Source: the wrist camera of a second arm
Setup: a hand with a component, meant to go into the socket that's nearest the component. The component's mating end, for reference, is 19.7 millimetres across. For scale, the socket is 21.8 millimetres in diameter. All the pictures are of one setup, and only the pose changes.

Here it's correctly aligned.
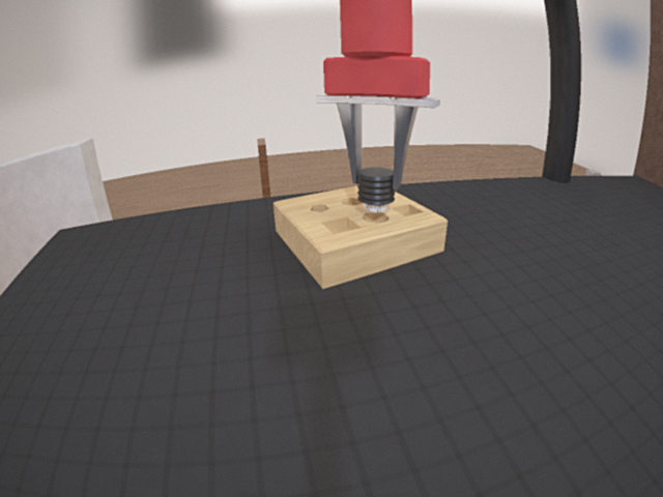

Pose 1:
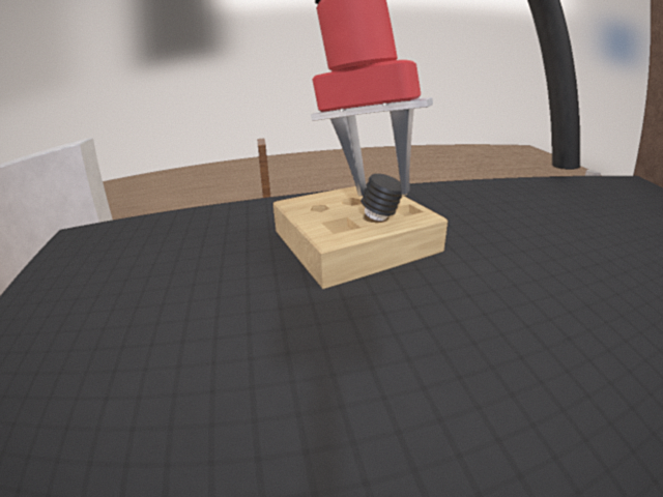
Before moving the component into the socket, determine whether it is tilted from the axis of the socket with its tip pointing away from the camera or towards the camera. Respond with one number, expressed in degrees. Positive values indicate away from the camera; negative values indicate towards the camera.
5.6
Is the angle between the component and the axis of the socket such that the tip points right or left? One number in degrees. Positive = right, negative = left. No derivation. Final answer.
-17.3
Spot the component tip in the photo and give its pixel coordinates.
x=375, y=214
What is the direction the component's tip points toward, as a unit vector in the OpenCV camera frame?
[-0.25, 0.78, 0.58]

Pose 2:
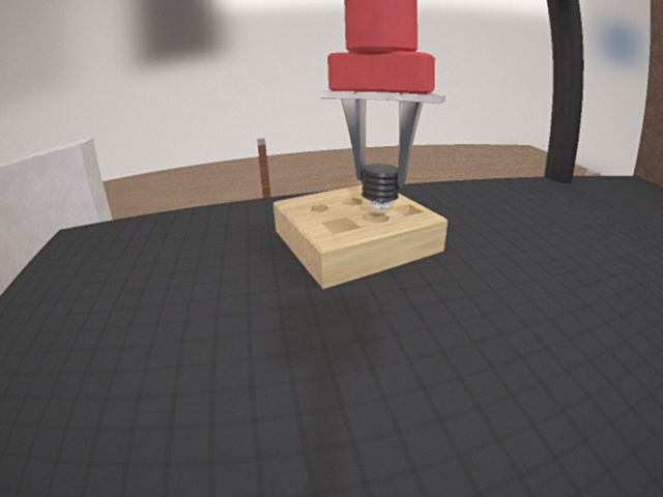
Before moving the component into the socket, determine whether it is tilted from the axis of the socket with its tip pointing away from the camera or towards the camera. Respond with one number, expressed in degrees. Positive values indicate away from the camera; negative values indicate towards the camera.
0.1
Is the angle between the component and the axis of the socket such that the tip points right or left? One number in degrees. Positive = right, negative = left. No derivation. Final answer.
-2.2
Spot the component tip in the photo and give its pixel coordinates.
x=379, y=204
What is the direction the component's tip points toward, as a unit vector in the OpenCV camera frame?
[-0.01, 0.87, 0.49]
